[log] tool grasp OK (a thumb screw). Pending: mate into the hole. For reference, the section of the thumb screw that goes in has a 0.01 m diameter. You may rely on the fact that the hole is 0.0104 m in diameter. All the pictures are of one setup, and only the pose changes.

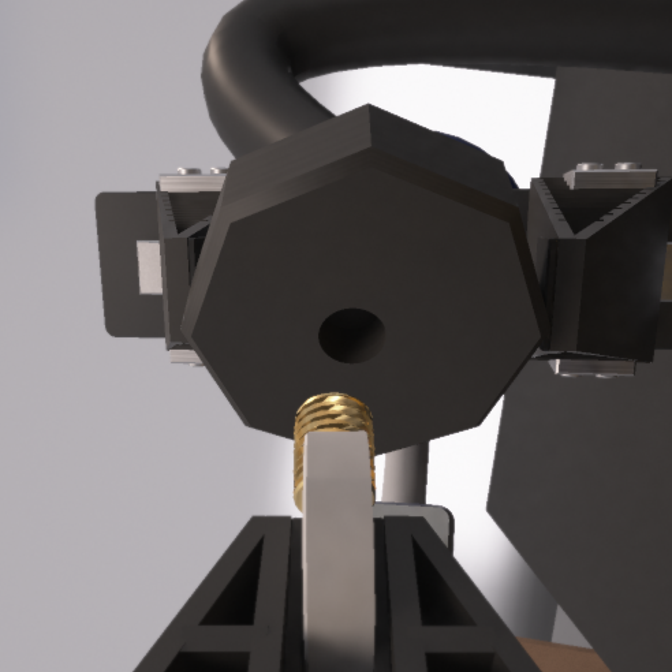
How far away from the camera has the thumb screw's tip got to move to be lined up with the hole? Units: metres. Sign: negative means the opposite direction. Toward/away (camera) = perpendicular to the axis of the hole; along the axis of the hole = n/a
0.005
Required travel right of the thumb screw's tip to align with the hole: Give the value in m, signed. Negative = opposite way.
0.003
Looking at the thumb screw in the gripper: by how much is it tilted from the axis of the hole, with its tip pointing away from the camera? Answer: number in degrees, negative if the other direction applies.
-3
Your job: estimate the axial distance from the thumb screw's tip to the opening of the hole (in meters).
0.024 m

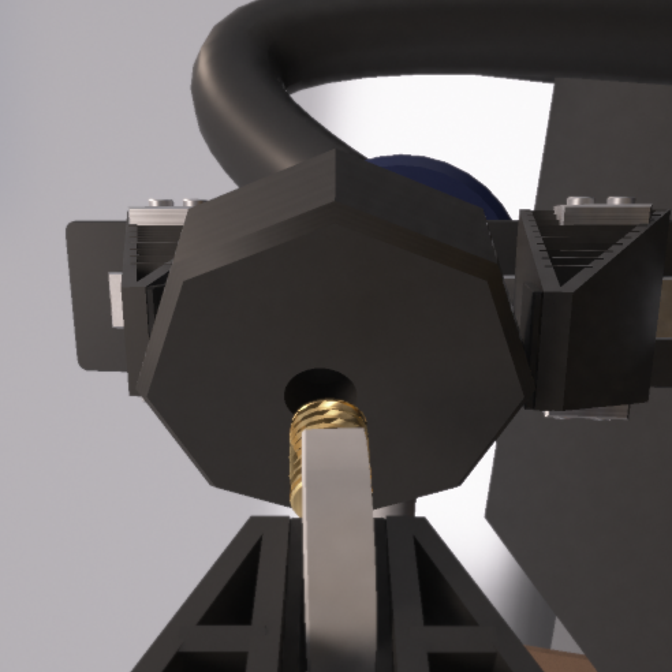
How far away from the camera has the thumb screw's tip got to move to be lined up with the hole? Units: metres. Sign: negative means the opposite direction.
0.005
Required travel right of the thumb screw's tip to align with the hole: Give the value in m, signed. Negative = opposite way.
-0.001
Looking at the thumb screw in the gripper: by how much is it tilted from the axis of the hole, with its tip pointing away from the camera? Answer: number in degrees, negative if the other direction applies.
-1
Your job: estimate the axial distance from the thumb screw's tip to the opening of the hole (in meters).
0.011 m

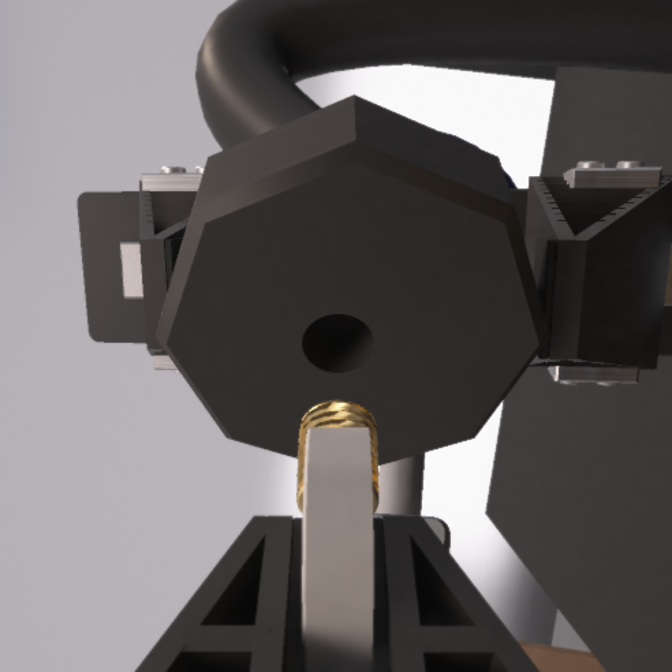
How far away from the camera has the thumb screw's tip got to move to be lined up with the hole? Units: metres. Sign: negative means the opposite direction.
0.000
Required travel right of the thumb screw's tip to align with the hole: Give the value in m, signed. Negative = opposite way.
0.000
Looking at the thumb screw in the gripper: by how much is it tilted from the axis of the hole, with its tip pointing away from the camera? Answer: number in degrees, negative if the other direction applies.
0
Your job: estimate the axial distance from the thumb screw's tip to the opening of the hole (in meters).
0.017 m

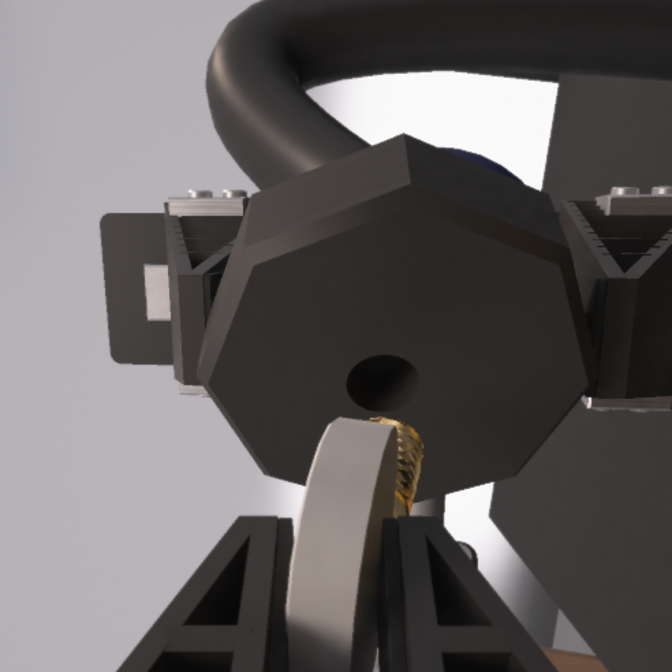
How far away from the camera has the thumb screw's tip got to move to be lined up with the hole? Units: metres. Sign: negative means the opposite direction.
0.000
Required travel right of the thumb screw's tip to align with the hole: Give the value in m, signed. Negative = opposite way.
0.000
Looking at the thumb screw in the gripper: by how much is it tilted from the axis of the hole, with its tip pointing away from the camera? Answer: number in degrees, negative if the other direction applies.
8
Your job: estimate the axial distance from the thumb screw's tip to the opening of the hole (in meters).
0.012 m

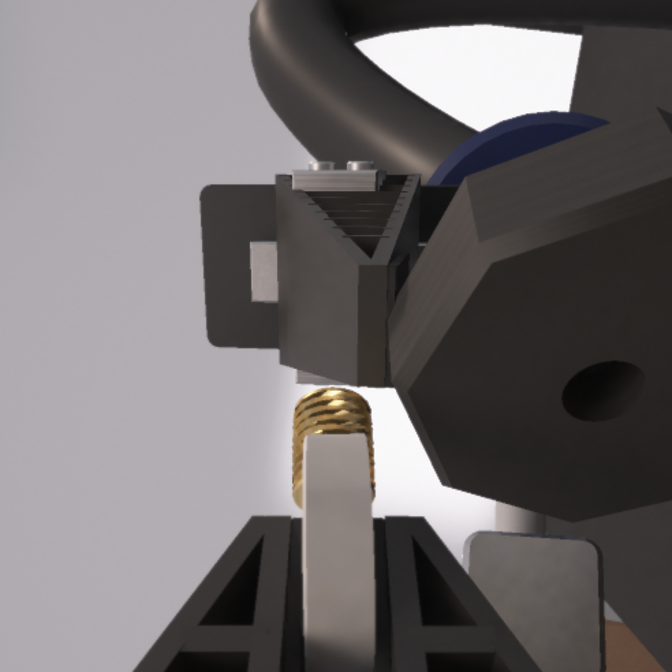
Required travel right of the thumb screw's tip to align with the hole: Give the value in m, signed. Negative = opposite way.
0.033
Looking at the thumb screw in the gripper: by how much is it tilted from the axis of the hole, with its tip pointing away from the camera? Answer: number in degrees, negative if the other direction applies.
-4
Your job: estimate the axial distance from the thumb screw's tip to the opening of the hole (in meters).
0.002 m

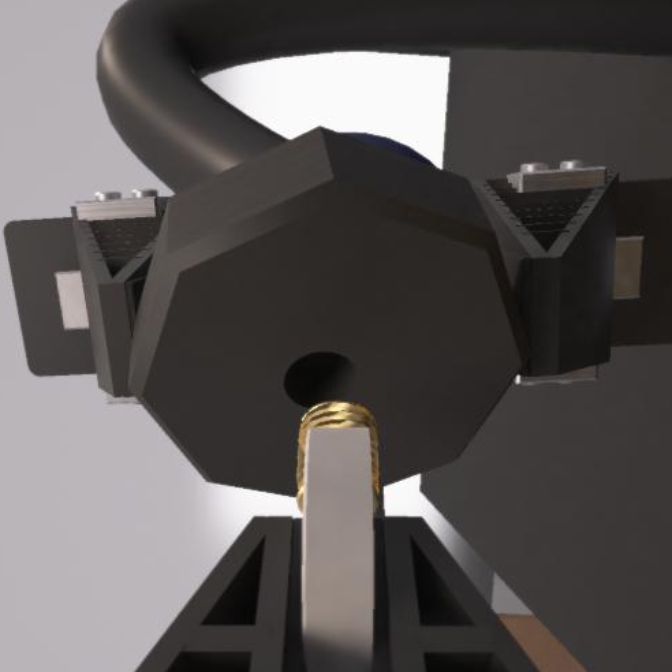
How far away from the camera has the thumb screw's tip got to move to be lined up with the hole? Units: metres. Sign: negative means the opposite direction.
0.002
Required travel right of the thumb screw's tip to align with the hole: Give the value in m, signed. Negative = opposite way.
-0.001
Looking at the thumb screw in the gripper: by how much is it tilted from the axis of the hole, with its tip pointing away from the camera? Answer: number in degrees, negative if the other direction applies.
2
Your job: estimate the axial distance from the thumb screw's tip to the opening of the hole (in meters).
0.011 m

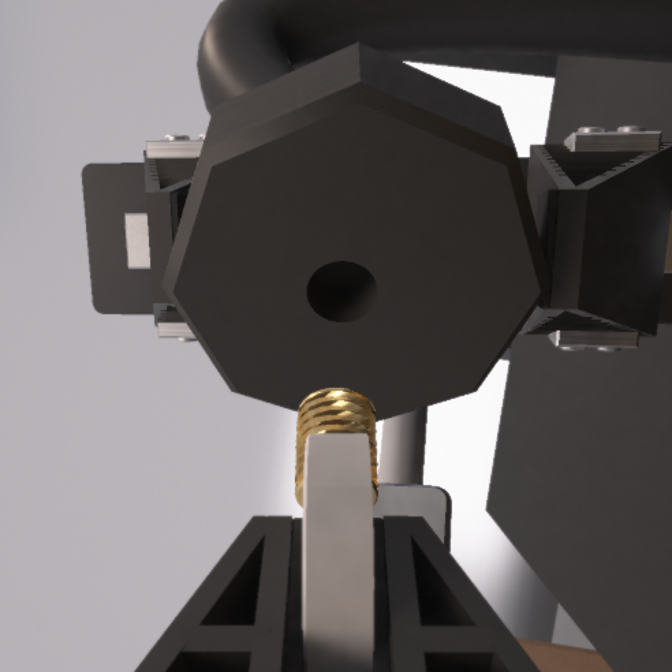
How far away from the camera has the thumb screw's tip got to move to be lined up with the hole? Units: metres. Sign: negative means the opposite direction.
-0.002
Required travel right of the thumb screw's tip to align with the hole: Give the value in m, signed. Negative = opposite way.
0.001
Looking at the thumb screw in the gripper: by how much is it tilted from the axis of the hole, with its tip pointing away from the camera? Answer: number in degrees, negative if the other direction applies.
-6
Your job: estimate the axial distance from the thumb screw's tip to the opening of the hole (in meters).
0.024 m

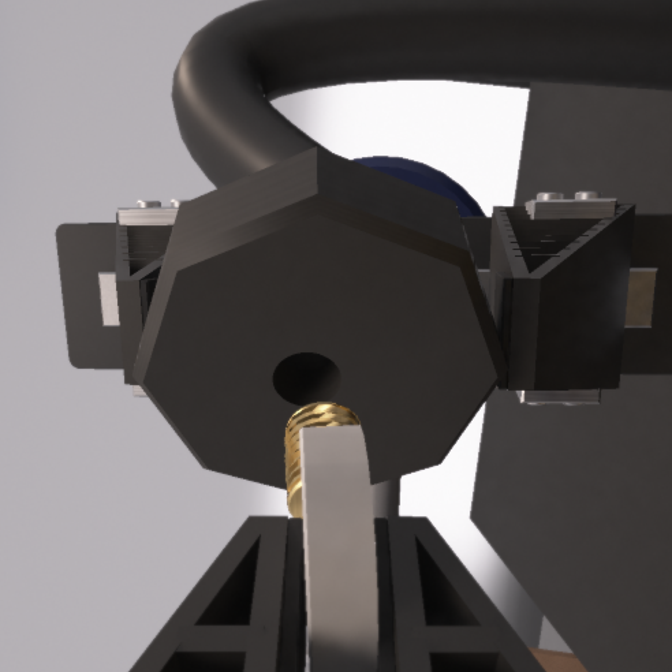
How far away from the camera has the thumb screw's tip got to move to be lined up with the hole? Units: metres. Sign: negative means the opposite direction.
0.007
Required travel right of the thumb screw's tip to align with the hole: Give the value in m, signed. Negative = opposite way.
-0.002
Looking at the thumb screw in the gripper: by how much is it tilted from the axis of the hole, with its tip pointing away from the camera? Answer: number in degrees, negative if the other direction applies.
1
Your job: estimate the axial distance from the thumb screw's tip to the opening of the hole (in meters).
0.018 m
